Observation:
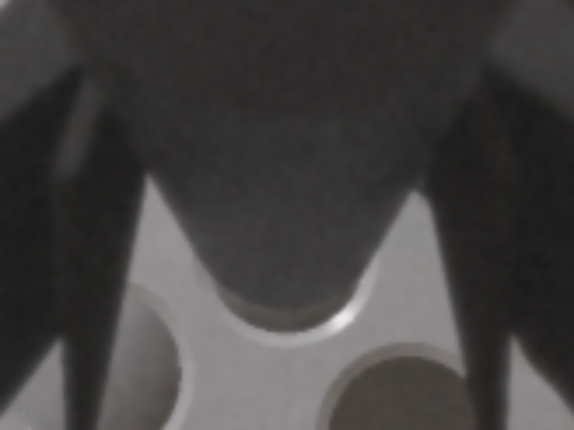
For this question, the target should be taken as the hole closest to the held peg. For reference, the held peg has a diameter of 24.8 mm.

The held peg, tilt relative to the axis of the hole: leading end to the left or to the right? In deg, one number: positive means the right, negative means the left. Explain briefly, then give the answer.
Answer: Leading end at [286, 203]
50 mm back along its center line: [285, 126]
If it were straight, that would be at [285, 125]
The difference has a component of 0.0 px to the left
At about 11.31 px/mm, that's 0.0 / 11.31 = 0.0 mm
Its rear end leans asin(0.0 / 50) = 0° that way
So: 0
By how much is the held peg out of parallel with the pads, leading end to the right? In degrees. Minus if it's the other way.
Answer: 0
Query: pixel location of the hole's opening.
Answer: [286, 249]
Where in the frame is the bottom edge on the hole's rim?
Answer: [285, 333]
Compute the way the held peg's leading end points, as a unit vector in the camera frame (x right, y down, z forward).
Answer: [-0.01, 0.33, 0.94]
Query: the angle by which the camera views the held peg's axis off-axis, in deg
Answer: 8
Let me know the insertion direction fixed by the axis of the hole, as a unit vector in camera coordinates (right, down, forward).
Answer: [-0.01, 0.33, 0.94]
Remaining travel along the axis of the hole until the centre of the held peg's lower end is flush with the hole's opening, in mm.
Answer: Unclear when looking along the axis: probably 35 to 59 mm. A side view would help.
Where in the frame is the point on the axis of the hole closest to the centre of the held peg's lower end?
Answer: [286, 204]
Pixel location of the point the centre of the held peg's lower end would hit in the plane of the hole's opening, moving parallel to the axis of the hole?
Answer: [286, 248]
